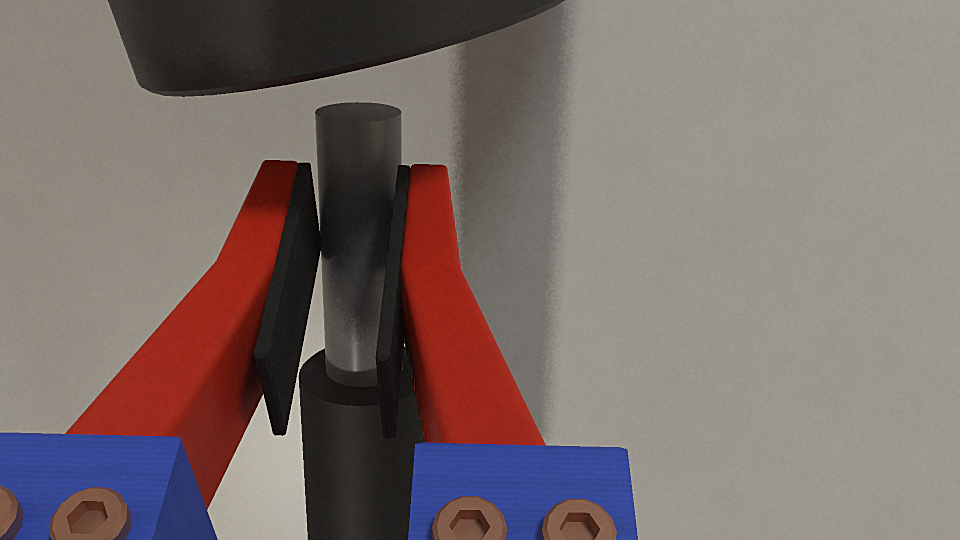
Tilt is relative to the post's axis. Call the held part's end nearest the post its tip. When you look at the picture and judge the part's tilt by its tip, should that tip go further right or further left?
The tip should go further left.
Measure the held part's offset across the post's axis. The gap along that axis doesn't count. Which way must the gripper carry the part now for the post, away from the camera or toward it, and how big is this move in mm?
Toward the camera, 4 mm.
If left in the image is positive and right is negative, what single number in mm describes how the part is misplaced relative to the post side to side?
-1 mm
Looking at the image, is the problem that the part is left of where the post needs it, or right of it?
It's right of it.
